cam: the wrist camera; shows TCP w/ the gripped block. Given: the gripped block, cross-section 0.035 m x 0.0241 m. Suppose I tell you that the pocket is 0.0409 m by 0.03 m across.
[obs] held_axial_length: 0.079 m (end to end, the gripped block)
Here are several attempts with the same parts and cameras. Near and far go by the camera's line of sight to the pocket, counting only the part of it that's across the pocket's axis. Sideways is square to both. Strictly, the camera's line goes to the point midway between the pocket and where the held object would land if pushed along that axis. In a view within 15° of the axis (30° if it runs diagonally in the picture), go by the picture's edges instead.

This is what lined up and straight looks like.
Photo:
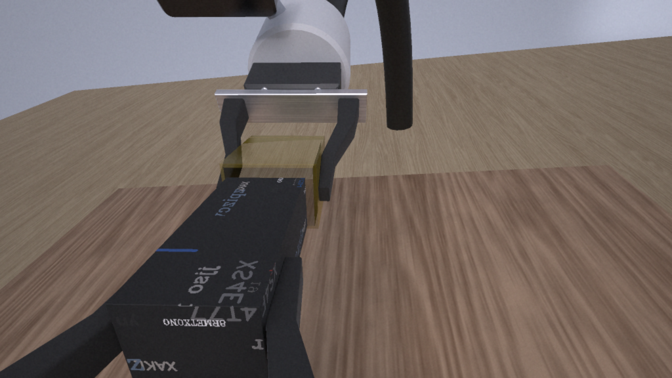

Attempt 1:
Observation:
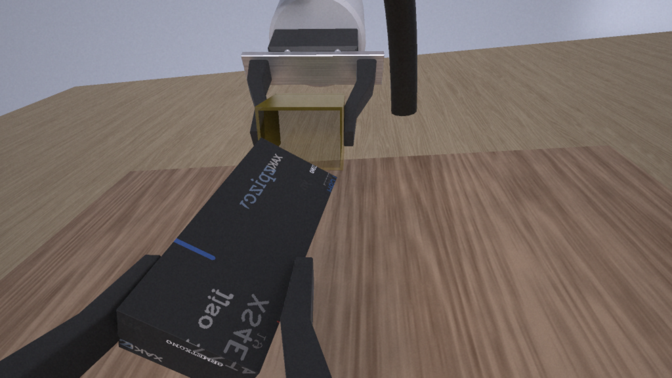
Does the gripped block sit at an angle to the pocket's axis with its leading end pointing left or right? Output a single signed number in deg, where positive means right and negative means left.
+3

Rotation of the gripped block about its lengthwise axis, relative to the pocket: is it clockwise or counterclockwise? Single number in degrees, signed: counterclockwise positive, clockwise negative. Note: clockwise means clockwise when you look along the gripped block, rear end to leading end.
-27

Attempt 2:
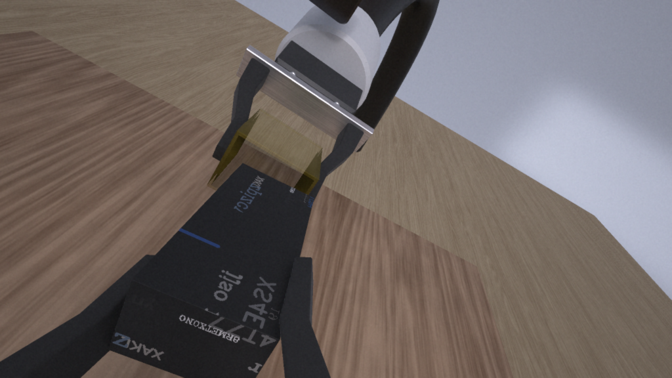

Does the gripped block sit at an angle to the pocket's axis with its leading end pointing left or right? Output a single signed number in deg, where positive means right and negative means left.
+3

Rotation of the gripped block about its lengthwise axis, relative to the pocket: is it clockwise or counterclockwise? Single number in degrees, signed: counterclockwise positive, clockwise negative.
+6

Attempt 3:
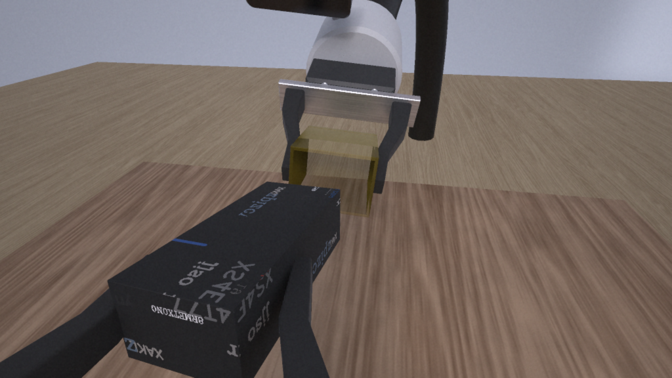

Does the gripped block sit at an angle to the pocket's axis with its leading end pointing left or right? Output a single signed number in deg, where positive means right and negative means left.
+12

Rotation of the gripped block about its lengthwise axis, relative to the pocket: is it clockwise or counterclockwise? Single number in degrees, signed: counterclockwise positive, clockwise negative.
+7

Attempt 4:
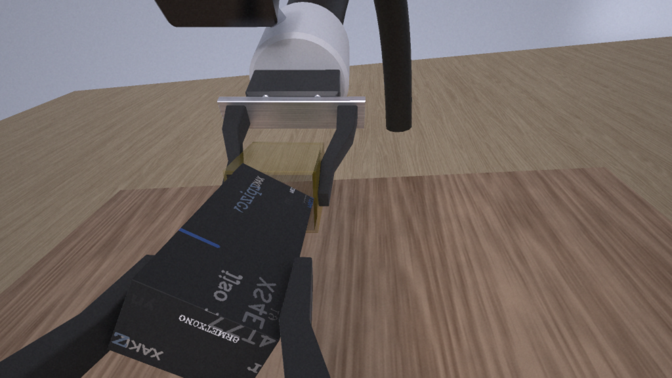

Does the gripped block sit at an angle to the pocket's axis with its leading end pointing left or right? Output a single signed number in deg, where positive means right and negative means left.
0

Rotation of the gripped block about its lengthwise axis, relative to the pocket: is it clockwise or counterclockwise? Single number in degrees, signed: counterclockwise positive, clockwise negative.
-29

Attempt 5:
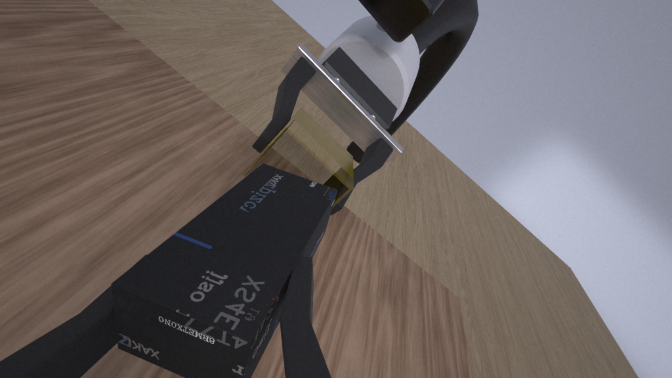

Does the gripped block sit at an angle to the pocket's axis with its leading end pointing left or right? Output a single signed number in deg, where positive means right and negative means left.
+10

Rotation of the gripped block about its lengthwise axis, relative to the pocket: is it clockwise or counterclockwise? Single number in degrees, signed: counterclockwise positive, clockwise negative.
+29

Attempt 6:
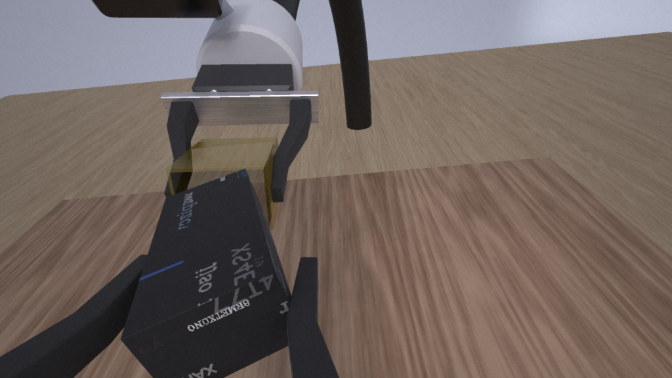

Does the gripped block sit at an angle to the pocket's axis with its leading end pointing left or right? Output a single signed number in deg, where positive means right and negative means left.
-12

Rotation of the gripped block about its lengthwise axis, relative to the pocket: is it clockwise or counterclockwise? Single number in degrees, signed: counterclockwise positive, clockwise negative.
+15
